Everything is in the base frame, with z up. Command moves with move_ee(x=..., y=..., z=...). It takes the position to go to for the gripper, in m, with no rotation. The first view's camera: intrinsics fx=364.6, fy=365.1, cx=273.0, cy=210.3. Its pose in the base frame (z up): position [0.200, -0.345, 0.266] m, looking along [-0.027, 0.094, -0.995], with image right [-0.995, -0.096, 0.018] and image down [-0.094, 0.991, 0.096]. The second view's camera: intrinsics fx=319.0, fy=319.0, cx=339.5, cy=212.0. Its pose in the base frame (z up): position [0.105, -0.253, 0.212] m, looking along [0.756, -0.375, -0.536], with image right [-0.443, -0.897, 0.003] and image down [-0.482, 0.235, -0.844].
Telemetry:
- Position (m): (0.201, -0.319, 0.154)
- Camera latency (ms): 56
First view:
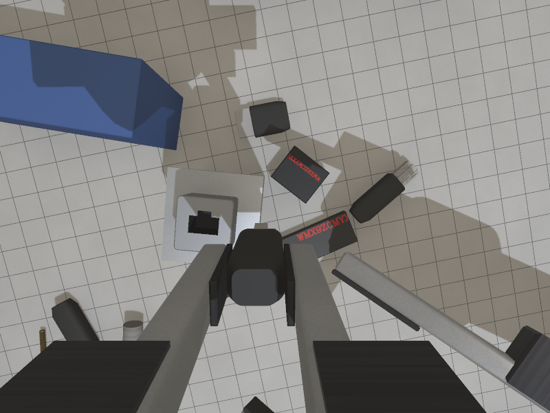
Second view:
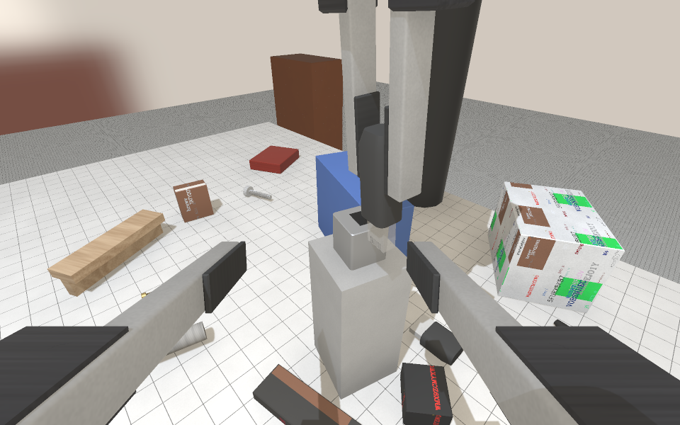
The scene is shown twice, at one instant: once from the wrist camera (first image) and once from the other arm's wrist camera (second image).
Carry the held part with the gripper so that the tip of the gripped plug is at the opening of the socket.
move_ee(x=0.224, y=-0.321, z=0.154)
